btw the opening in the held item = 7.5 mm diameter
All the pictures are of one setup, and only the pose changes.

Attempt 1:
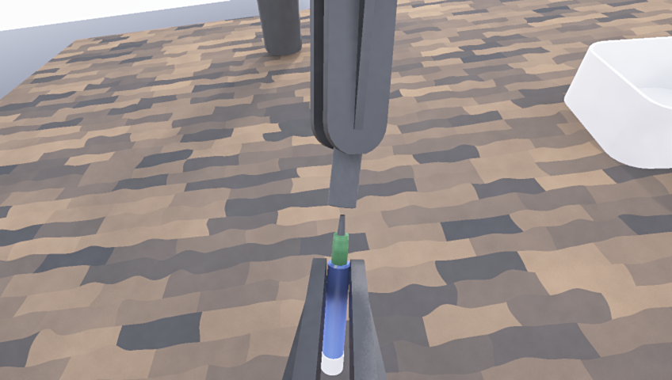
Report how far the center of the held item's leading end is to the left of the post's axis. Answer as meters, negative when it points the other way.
0.0005
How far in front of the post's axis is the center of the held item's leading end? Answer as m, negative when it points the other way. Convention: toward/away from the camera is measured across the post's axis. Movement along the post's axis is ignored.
-0.0013
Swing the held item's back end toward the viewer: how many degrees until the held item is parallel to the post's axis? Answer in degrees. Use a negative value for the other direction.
10
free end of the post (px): [342, 215]
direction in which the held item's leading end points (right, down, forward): [-0.11, 0.99, 0.05]

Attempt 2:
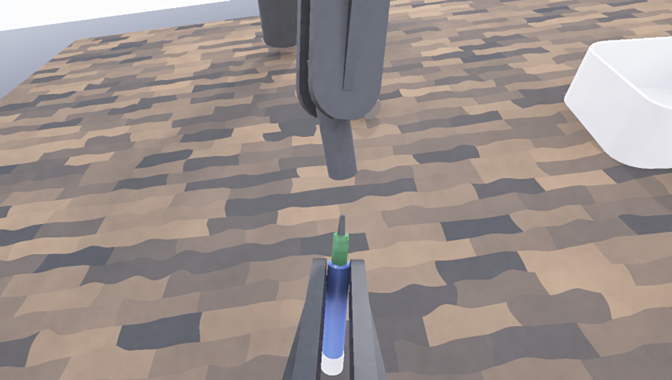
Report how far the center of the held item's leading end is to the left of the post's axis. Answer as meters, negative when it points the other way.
0.0008
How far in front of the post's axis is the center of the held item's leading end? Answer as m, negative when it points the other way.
-0.0015
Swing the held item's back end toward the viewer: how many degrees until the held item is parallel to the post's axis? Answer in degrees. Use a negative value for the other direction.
-14
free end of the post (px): [342, 215]
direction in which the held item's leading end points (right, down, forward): [0.16, 0.89, 0.44]

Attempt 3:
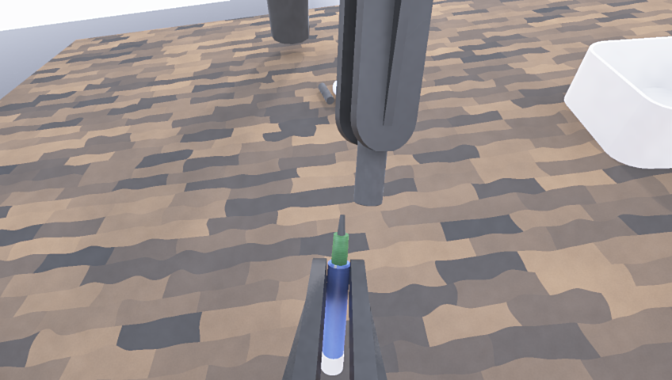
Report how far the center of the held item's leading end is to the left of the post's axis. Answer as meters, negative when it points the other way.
-0.0087
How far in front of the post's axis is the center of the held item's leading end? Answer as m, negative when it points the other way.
-0.0026
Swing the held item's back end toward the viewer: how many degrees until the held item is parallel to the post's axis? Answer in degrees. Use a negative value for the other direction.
-2
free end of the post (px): [342, 215]
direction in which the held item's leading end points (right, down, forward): [-0.06, 0.97, 0.25]

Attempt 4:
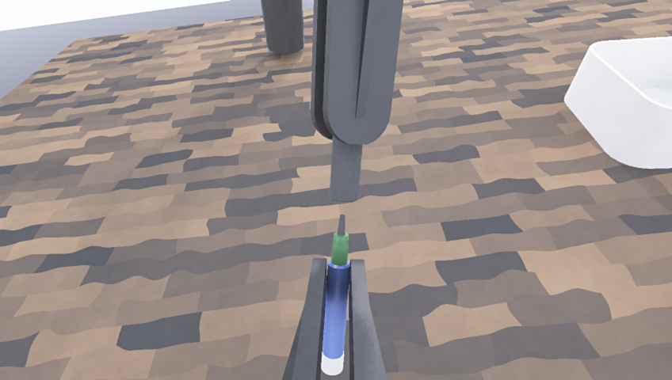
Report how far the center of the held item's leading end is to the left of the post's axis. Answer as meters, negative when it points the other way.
0.0000
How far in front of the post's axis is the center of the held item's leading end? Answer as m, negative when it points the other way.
0.0000
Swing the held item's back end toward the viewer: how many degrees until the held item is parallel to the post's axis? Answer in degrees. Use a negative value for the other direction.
0
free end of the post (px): [342, 215]
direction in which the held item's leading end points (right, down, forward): [-0.06, 0.97, 0.22]

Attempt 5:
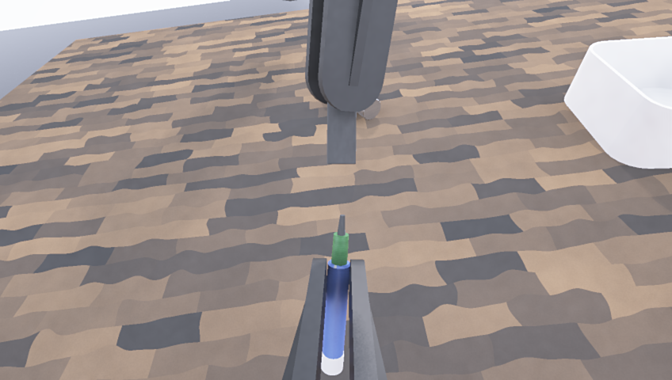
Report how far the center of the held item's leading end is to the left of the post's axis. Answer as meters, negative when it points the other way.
0.0017
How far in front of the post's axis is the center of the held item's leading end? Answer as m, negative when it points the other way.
-0.0038
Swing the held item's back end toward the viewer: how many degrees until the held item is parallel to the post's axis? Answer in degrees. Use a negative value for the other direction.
8
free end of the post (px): [342, 215]
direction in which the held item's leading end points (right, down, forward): [-0.01, 1.00, 0.07]

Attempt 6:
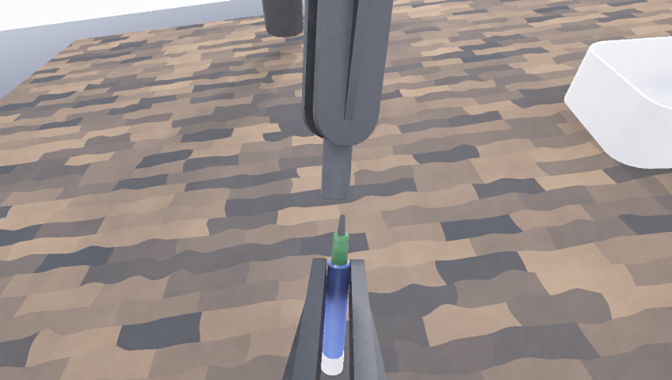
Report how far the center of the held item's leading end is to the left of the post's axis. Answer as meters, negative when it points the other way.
0.0031
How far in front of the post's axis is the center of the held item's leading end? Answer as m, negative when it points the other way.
-0.0019
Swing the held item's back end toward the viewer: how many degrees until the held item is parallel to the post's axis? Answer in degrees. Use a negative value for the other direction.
3
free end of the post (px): [342, 215]
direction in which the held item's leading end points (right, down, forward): [-0.05, 0.99, 0.16]

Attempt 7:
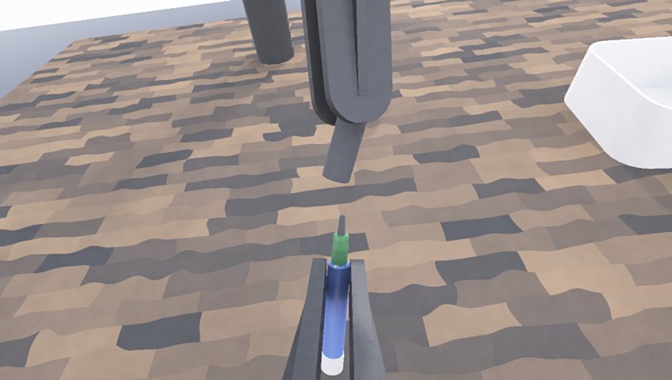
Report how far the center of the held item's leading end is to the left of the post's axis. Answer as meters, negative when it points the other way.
0.0034
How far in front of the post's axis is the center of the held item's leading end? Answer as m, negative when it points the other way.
-0.0040
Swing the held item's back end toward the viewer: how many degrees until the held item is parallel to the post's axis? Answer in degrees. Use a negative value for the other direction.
-2
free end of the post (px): [342, 215]
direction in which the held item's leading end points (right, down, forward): [-0.27, 0.93, 0.25]

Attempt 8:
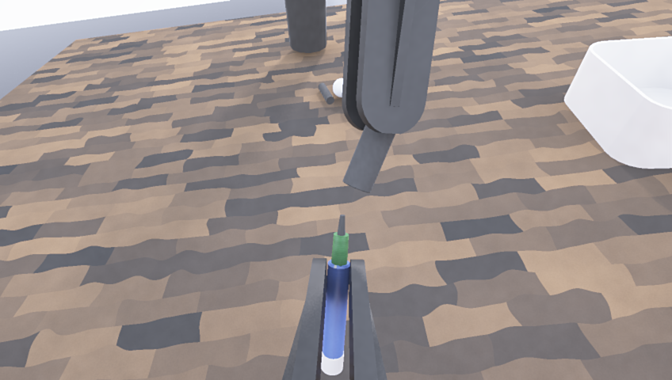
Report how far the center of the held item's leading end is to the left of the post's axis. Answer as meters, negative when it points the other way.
-0.0041
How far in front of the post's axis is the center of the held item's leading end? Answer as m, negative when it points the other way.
0.0025
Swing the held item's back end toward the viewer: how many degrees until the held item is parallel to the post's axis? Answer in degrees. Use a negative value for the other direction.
5
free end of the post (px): [342, 215]
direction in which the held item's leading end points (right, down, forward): [-0.38, 0.92, 0.14]
